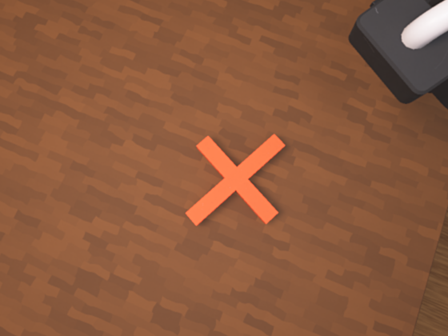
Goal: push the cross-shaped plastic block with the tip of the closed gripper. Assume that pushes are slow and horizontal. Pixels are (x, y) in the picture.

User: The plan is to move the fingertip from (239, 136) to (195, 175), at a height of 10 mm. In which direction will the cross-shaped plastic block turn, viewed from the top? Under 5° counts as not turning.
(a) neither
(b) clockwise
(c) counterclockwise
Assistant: c
